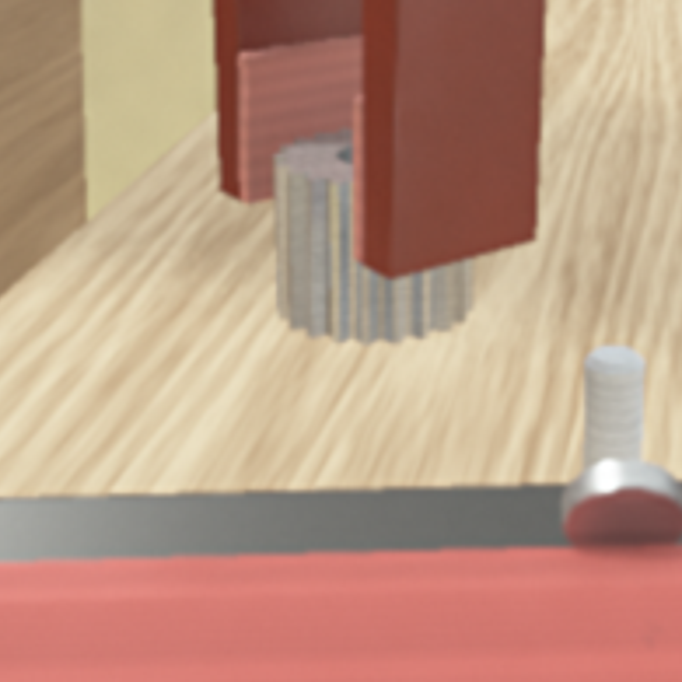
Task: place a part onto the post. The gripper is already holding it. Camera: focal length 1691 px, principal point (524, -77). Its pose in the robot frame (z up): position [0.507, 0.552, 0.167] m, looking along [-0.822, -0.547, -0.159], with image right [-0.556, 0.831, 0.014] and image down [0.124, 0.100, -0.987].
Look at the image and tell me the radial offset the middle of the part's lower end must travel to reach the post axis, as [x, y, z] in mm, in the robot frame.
[-38.8, 14.1, 0.0]

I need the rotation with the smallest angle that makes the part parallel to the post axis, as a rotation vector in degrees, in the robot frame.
[0, 0, 0]

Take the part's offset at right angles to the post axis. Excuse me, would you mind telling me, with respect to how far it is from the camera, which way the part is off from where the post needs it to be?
Too near the camera

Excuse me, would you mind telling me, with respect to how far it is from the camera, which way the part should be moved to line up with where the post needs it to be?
Farther from the camera

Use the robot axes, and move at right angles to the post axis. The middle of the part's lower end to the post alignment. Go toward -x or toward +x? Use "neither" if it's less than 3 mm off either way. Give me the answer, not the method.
-x

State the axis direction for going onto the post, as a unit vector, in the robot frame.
[0.00, 0.00, -1.00]

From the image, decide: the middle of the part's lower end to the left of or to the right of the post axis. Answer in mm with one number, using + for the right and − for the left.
-33

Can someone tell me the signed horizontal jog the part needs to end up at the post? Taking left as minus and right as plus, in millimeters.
+33 mm
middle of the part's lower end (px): (375, 305)
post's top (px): (614, 354)
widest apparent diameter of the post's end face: 44 px
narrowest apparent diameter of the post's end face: 18 px
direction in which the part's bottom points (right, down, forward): [-0.01, 0.99, 0.16]
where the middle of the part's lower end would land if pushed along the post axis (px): (375, 426)
